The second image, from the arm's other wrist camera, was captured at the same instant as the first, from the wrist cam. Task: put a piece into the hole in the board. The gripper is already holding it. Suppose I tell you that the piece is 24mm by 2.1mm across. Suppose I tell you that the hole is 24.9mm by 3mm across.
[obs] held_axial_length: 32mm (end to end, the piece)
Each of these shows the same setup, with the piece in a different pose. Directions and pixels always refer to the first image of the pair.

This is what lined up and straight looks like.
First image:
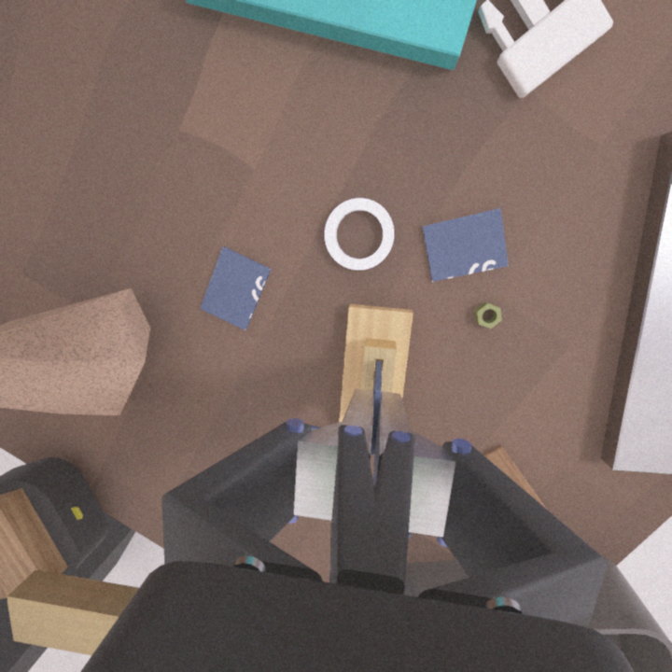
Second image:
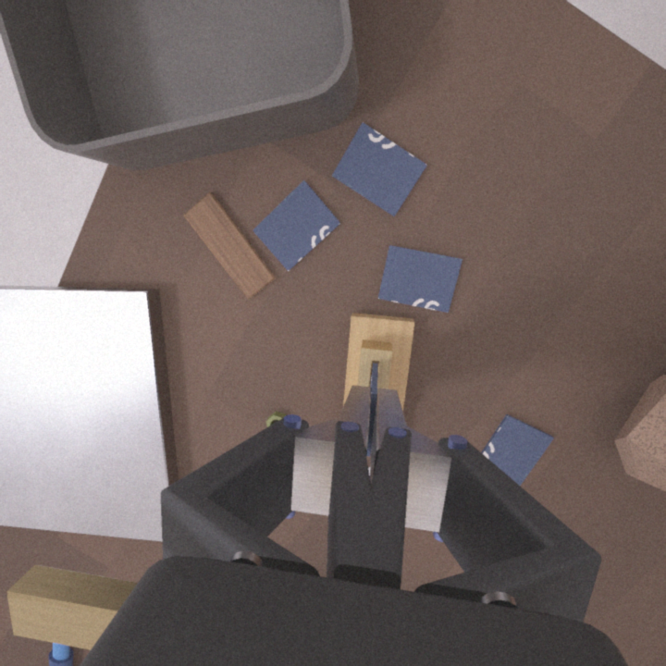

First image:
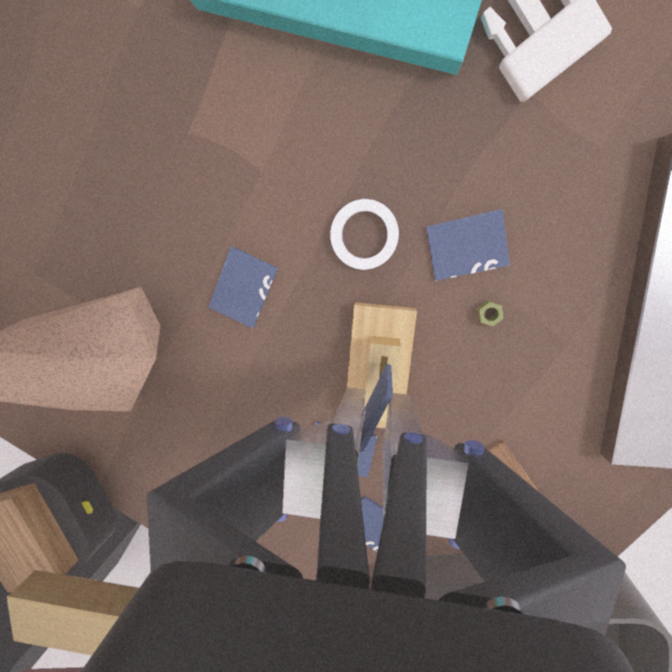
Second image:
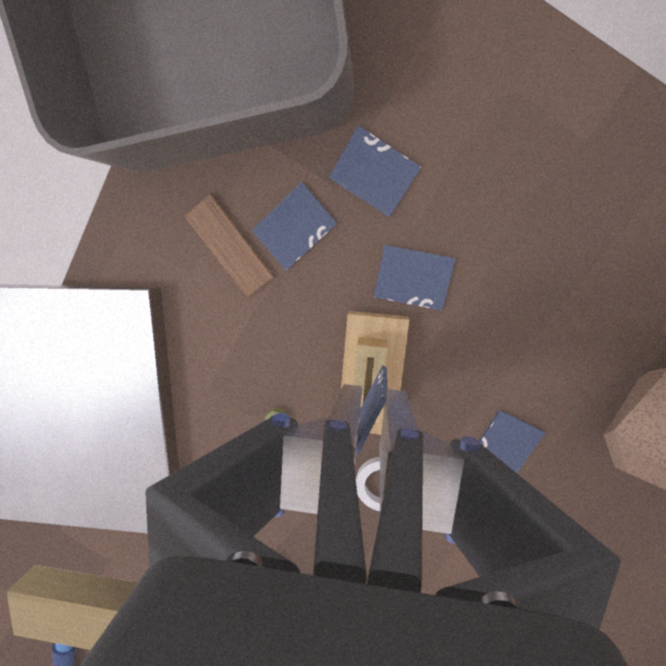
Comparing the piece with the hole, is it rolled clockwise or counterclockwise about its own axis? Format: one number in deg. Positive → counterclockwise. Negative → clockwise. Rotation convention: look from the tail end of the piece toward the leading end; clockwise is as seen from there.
-19
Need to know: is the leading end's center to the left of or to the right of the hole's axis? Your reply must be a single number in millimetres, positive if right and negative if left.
-1.9
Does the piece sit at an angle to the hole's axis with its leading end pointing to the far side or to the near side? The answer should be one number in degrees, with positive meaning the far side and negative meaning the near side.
0
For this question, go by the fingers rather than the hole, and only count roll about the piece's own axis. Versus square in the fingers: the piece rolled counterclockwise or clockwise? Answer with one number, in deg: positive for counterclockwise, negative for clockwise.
-19
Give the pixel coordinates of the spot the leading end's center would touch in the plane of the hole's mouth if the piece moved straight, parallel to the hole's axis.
(376, 383)

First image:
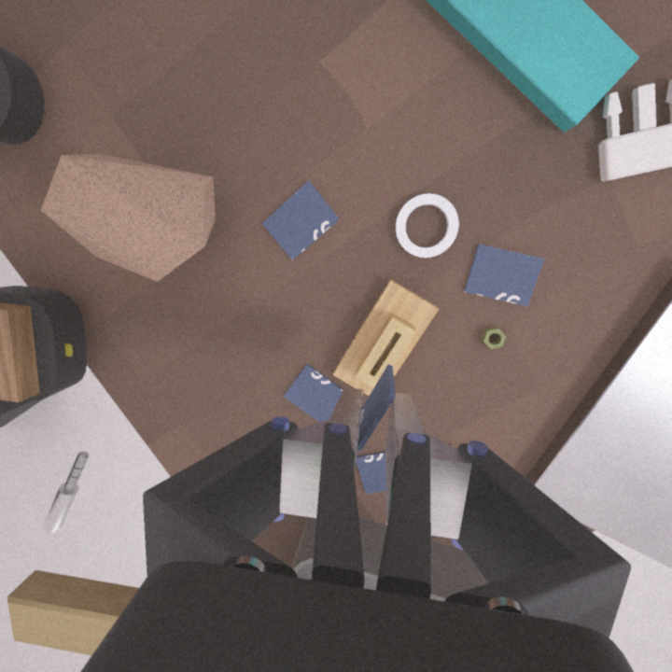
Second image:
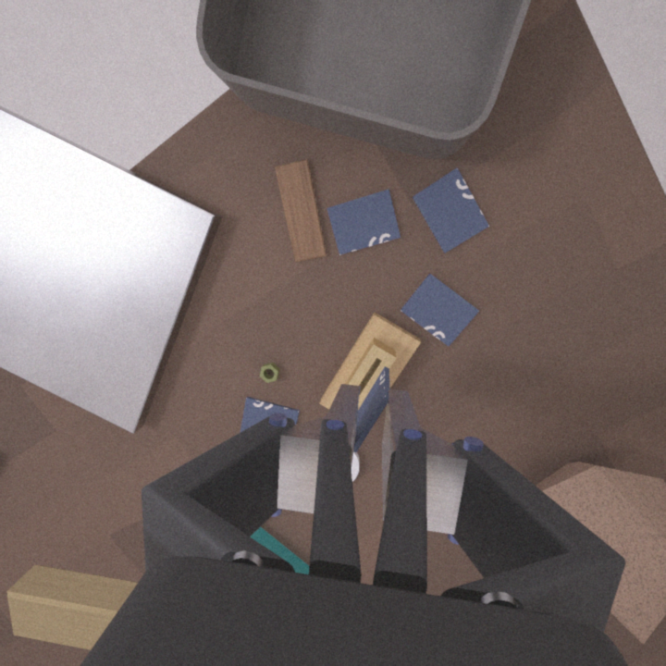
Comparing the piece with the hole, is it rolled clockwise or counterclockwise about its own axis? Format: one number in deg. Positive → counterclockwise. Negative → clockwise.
2
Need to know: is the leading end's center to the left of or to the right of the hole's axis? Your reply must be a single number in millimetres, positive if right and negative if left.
-3.6
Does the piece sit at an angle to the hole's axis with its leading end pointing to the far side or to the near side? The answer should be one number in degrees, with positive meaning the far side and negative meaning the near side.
0
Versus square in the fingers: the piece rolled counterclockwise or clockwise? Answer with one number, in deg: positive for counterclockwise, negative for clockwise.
-24
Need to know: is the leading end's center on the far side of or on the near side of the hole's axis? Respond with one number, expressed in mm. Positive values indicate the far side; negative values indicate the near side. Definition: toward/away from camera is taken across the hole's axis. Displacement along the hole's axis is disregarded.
6.2
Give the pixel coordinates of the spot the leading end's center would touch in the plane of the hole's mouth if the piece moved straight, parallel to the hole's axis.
(377, 366)

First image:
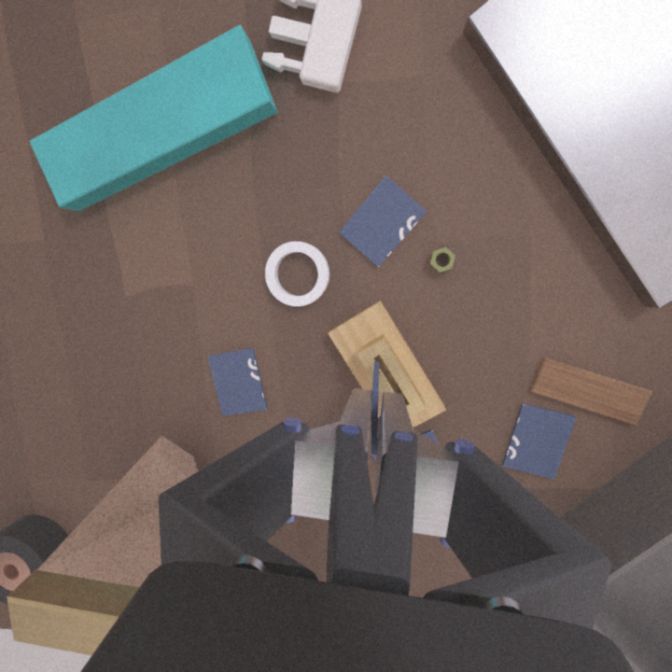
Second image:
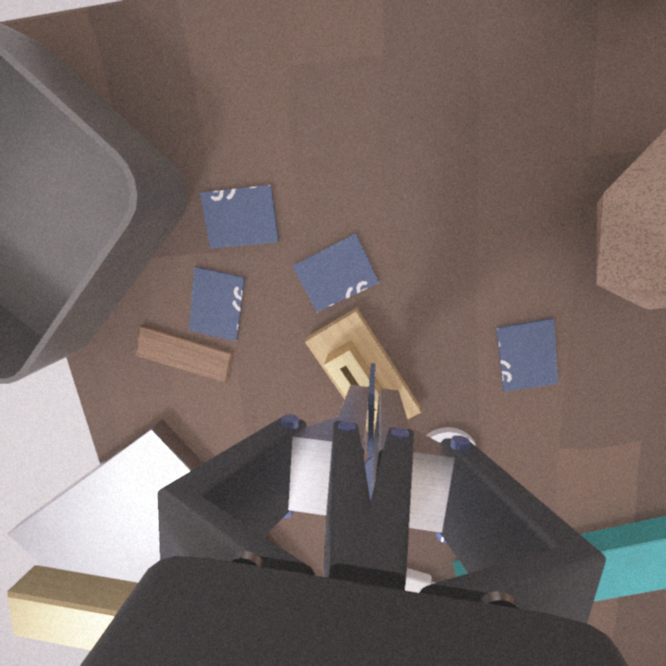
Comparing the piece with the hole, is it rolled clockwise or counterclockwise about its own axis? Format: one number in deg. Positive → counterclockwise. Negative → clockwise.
-32
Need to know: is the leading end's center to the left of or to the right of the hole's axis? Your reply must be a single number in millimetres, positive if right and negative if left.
-6.2
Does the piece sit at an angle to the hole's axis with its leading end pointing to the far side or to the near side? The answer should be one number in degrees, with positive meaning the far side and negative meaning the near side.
-4
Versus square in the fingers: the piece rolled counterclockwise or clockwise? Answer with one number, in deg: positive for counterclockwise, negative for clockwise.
5
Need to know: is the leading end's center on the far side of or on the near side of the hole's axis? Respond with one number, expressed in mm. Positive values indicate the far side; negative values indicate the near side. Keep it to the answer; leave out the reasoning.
2.4
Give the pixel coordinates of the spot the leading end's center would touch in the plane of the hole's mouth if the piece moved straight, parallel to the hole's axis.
(376, 385)

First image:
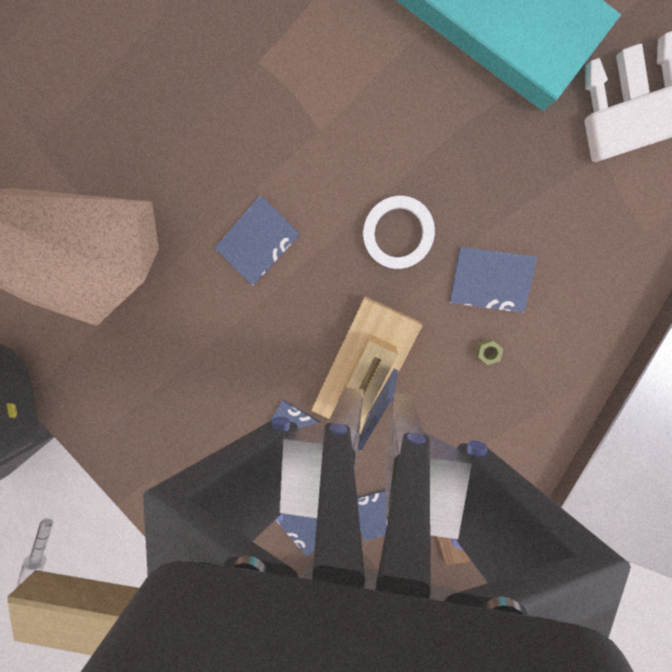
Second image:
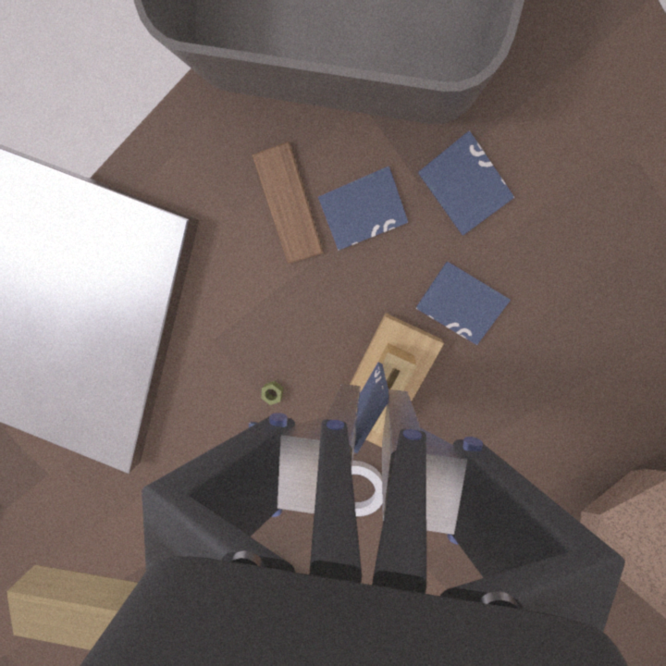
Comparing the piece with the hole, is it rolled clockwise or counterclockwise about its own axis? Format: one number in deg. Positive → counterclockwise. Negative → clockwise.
-3
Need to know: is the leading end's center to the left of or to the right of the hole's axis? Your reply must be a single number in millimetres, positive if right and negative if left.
7.3
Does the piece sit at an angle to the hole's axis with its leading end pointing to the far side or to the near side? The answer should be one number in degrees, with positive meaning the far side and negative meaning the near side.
2
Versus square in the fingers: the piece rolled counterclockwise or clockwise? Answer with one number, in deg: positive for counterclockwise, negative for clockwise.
-22
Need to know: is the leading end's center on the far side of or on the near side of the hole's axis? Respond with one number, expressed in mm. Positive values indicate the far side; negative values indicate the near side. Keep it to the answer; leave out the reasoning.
3.4
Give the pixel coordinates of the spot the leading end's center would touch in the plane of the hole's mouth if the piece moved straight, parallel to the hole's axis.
(382, 392)

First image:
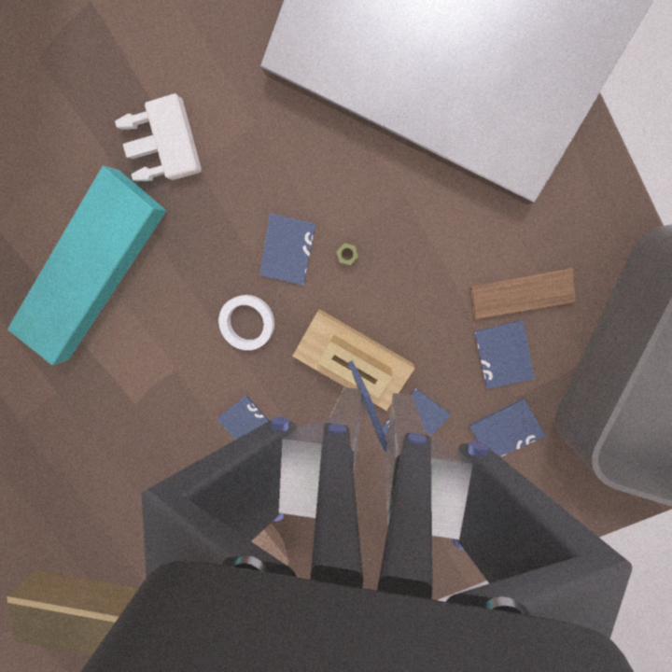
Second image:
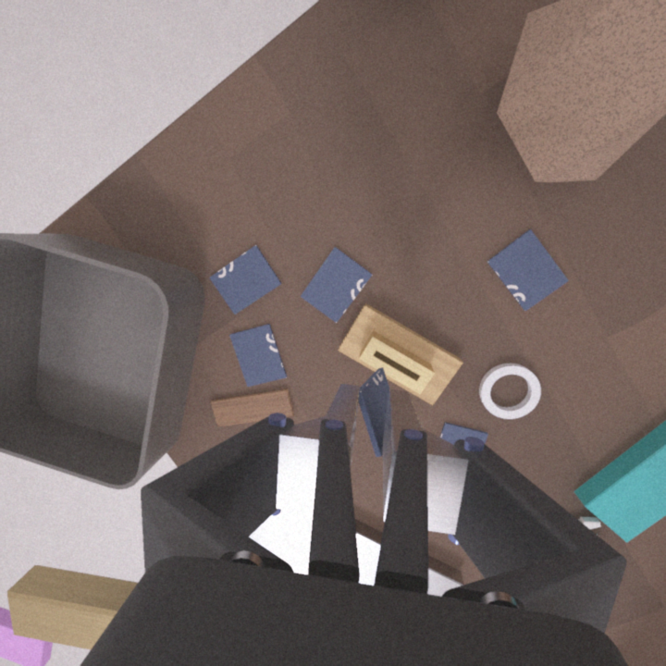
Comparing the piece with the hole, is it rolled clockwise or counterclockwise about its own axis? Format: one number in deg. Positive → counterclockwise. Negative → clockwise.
-41
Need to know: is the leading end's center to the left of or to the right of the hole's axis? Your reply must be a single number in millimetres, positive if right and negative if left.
3.5
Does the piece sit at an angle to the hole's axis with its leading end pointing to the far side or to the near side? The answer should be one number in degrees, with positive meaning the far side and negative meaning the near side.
0
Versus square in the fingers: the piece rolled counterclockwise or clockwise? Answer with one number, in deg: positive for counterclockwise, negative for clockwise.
24
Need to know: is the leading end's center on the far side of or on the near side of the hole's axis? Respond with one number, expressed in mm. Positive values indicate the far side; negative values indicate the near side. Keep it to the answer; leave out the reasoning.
-3.6
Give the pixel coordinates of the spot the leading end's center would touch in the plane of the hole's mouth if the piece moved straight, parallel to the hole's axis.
(362, 364)
